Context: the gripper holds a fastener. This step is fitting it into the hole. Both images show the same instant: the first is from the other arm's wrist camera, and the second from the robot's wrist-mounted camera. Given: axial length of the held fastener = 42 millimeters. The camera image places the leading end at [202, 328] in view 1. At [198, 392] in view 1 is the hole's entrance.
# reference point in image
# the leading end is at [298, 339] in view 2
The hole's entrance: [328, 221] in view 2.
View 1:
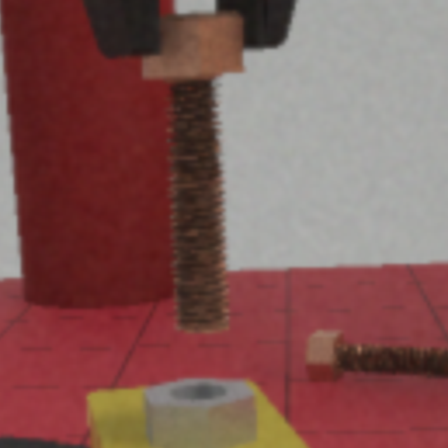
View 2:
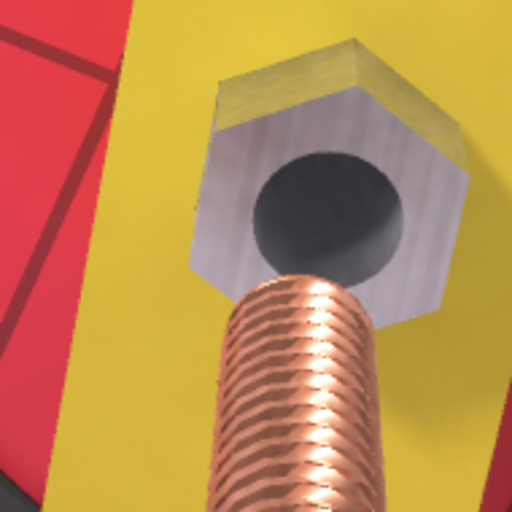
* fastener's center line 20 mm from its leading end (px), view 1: [196, 183]
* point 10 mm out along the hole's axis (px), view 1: [195, 322]
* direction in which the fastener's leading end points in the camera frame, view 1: [0.06, 0.95, 0.31]
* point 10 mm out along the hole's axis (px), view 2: [330, 322]
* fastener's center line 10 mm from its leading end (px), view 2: [296, 468]
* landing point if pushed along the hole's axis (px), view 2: [299, 250]
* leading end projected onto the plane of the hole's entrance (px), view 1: [205, 387]
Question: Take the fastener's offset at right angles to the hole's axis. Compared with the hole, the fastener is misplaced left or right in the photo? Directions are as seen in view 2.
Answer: Left
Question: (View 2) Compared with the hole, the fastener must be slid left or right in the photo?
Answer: Right
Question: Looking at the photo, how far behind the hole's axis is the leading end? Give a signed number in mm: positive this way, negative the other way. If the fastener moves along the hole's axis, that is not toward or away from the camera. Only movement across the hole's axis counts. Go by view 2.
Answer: 1.8
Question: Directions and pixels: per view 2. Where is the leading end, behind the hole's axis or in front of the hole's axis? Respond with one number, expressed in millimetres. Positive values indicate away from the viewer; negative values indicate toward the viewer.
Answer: 1.8
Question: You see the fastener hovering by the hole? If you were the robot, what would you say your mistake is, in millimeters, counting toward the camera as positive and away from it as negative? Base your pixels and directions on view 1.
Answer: -2.3 mm
